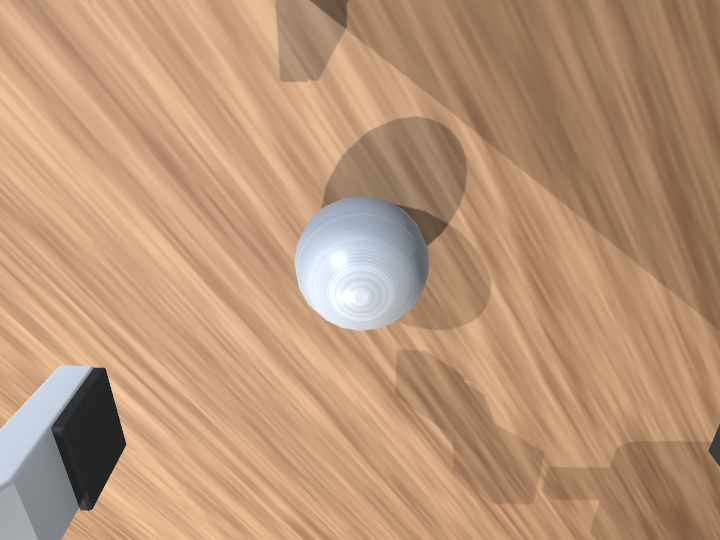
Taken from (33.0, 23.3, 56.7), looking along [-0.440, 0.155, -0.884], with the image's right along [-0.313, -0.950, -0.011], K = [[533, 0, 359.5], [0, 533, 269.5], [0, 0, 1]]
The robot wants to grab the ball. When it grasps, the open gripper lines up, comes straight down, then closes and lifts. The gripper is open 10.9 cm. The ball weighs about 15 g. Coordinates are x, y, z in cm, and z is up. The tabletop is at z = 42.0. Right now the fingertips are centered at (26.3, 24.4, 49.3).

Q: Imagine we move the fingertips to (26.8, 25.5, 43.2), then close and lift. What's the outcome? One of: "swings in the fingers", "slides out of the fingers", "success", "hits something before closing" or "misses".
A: success

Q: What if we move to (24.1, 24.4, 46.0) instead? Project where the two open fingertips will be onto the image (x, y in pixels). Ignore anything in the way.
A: (217, 380) and (645, 384)
